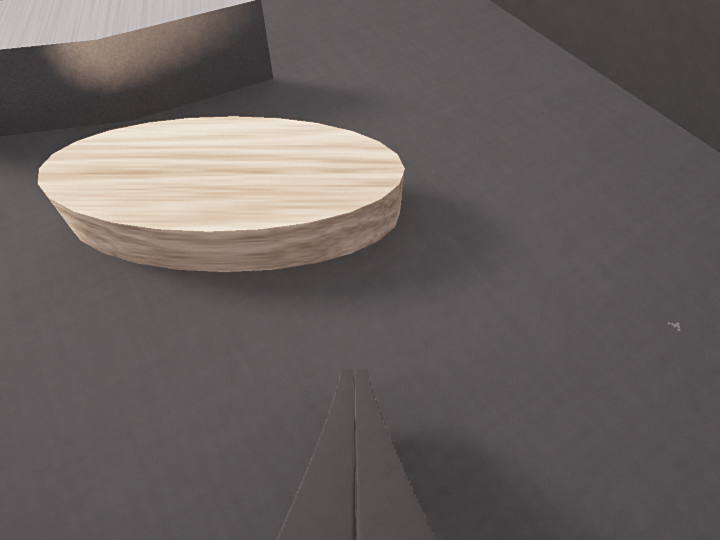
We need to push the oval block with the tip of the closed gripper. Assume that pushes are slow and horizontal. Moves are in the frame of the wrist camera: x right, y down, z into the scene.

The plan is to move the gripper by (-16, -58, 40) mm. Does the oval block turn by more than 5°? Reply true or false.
true

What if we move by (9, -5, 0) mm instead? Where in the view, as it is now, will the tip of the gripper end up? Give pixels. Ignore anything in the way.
(395, 378)

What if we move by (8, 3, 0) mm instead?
(390, 411)

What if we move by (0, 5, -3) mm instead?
(354, 427)

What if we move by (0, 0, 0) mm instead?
(352, 400)
